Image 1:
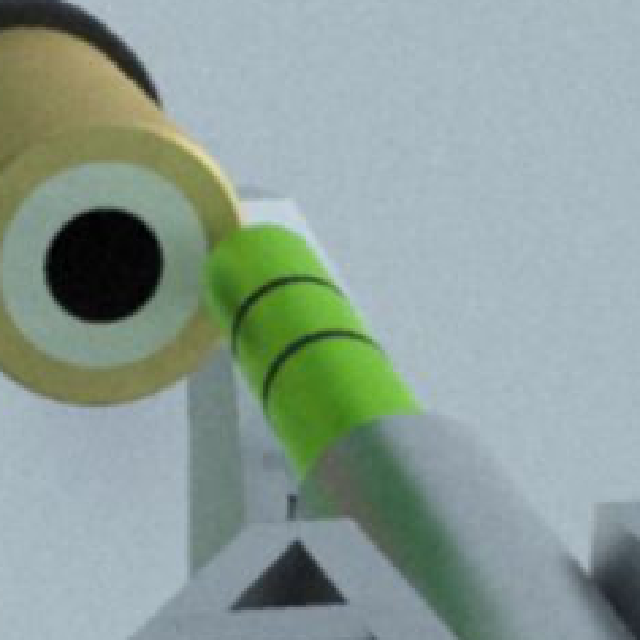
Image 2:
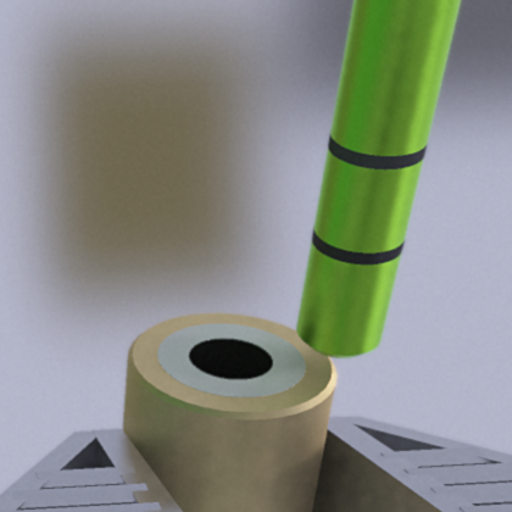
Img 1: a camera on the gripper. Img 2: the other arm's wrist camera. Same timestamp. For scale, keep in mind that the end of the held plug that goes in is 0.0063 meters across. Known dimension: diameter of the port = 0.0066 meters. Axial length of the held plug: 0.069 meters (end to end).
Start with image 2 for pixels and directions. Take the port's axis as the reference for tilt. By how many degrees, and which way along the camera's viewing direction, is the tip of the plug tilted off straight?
5.3° away from the camera

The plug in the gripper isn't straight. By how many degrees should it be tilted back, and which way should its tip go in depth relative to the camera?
5.3°, tip toward the camera

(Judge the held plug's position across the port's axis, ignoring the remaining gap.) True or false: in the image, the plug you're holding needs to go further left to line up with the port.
True
